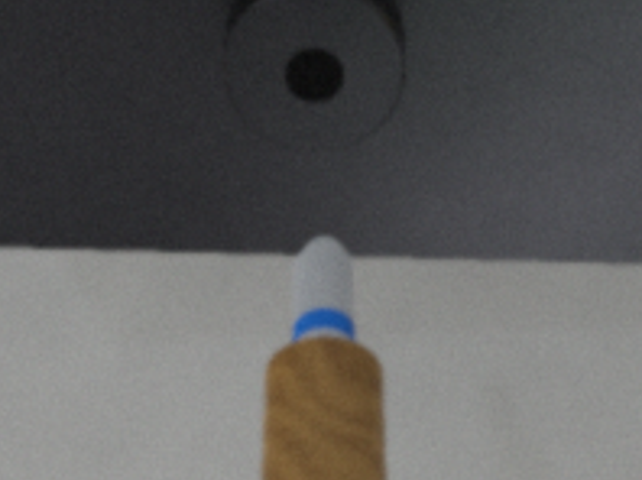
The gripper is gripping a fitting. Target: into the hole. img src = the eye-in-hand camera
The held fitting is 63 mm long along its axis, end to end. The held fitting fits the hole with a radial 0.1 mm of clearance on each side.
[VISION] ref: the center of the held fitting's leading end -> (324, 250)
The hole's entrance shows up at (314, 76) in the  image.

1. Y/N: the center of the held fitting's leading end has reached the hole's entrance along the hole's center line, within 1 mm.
No
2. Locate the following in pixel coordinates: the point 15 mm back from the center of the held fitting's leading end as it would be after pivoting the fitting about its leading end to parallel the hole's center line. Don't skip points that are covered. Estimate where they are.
(324, 365)
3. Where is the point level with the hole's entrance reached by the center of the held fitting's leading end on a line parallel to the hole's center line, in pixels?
(324, 126)
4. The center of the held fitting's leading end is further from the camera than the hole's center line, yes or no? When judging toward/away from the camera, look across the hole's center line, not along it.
Yes
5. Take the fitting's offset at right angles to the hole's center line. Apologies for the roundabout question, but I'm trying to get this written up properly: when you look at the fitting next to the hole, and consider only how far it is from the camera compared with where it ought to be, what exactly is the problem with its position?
It's too far from the camera
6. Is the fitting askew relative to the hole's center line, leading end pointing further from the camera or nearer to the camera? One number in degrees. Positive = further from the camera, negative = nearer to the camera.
0.0
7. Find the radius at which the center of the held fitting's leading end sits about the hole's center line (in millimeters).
6
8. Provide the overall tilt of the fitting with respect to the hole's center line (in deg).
0.0
